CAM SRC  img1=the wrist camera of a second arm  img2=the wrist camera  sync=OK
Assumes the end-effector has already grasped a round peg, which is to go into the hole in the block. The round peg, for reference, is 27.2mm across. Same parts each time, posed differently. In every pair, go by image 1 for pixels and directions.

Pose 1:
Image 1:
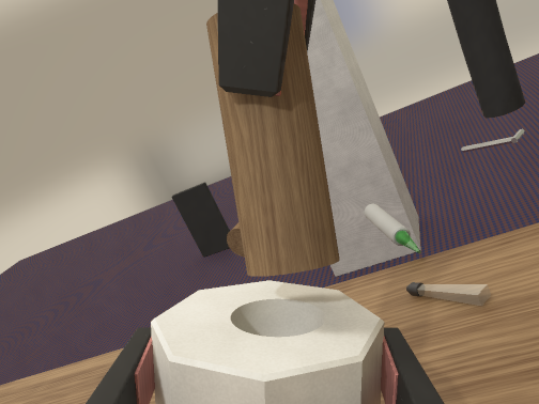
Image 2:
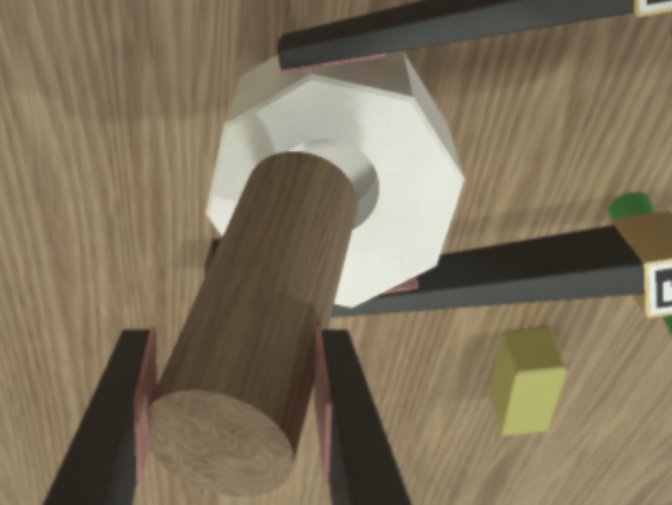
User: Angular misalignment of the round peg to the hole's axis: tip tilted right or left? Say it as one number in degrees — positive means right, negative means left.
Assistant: 9

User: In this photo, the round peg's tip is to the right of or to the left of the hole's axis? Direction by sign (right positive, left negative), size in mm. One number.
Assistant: 4

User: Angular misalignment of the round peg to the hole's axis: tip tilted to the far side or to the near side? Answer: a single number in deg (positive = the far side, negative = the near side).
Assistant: -11

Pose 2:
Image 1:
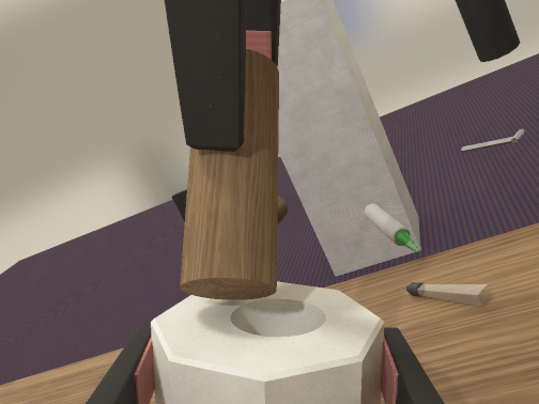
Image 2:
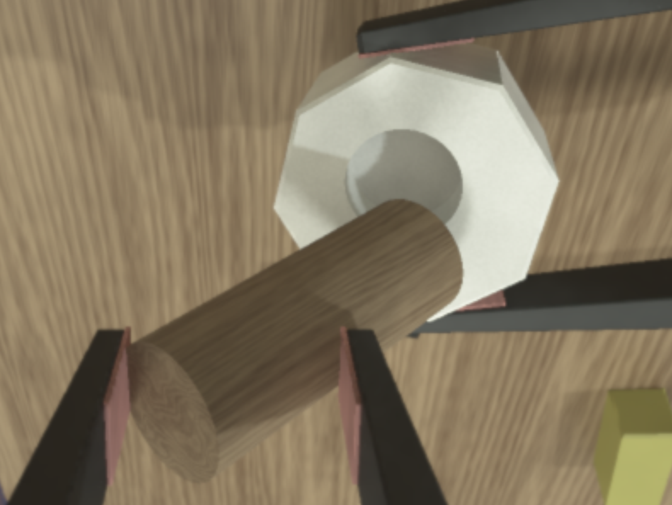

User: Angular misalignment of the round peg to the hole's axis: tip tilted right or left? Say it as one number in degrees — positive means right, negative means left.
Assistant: -2

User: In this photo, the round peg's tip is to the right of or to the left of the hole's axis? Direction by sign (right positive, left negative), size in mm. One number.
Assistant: -14

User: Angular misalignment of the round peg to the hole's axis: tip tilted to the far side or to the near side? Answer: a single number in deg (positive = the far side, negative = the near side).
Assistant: -34

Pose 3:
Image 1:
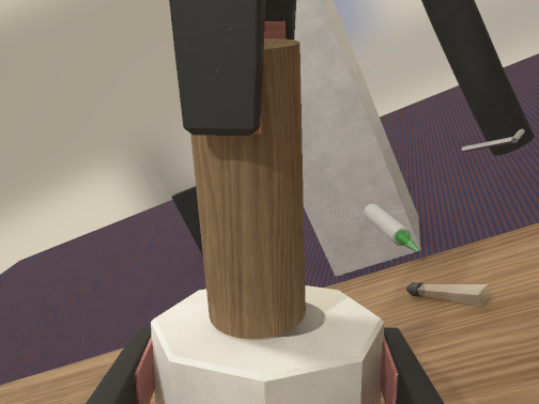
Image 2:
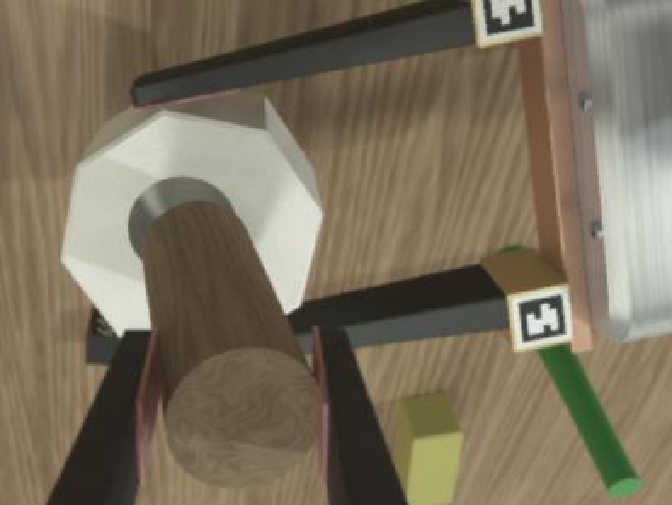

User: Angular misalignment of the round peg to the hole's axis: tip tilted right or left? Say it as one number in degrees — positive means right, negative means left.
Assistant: 2

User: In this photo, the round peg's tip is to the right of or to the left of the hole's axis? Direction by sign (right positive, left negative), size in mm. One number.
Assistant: -6

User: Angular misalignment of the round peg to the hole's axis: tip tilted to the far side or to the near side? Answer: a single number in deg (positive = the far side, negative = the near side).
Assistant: 10

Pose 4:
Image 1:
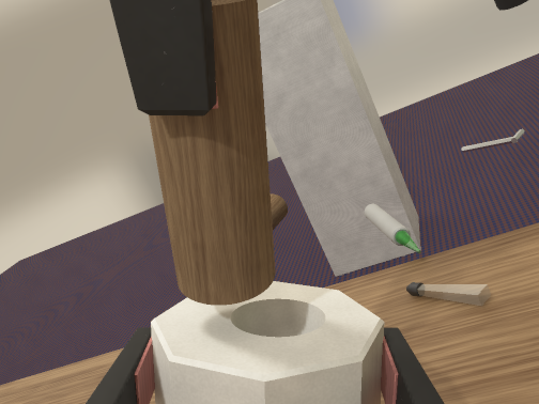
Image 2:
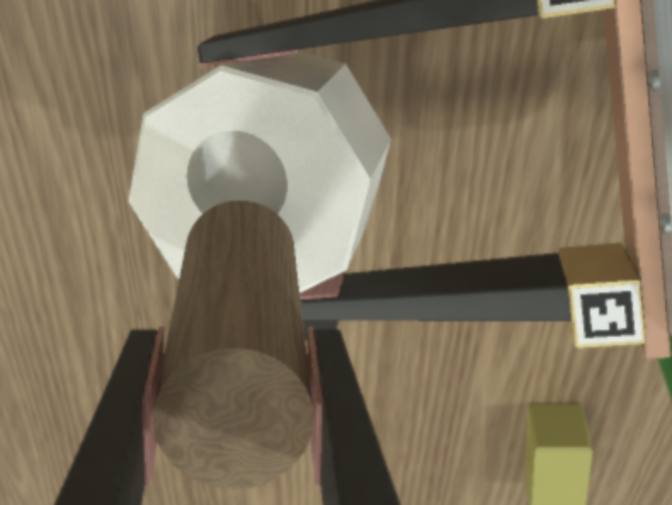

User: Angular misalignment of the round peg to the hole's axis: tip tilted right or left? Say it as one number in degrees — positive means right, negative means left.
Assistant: 4

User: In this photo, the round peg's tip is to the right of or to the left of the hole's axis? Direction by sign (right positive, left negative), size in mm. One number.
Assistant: -14

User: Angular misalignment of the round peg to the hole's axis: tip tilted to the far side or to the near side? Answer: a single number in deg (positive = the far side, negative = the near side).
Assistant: 16

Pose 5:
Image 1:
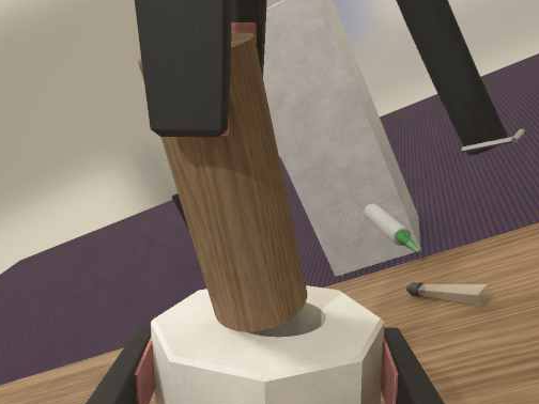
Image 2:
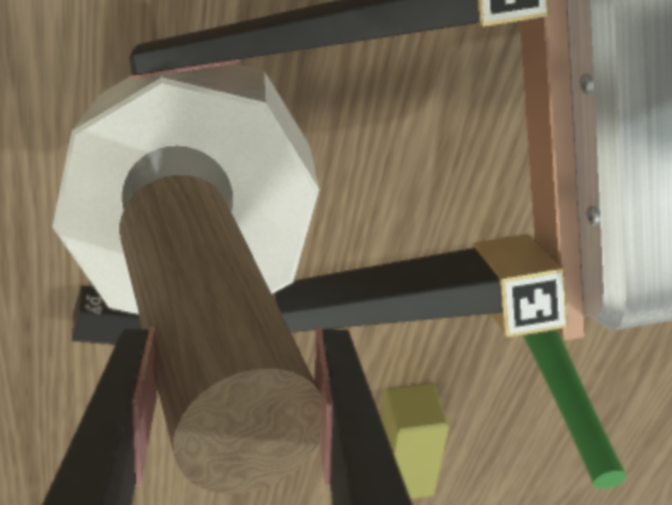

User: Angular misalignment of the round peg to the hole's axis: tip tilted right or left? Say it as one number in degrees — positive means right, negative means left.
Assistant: 11

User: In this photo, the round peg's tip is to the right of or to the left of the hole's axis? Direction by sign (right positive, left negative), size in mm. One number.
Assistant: -5

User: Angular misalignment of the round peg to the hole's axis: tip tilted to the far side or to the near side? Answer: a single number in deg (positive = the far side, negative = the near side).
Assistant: 14
